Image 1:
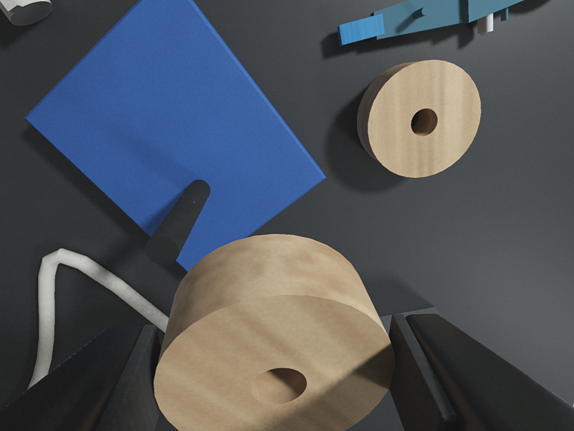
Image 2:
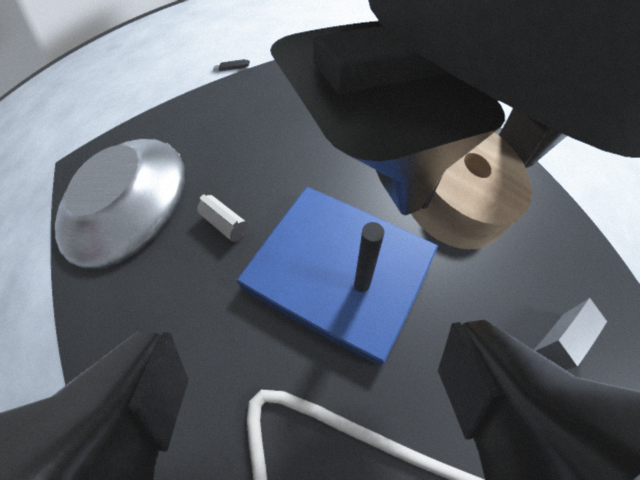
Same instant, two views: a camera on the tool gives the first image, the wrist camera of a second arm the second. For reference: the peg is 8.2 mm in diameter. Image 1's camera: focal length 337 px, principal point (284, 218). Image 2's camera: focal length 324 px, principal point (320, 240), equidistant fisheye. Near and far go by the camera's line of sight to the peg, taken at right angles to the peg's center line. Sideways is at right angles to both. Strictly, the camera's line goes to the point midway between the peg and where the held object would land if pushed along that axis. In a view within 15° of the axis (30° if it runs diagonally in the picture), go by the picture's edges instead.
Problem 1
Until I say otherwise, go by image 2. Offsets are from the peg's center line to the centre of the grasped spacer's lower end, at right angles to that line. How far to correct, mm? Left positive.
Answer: 23.4 mm
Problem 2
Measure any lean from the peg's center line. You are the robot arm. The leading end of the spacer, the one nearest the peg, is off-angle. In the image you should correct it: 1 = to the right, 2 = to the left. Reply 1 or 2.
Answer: 1
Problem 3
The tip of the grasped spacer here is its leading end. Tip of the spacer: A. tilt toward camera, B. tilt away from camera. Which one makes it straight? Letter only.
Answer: A
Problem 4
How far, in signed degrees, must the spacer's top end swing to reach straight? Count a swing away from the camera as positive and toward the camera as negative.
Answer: +2°
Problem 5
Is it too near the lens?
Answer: No
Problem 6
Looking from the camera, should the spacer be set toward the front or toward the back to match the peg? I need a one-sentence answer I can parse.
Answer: It should be set toward the front.
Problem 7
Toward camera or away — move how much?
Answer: 14.9 mm toward the camera.
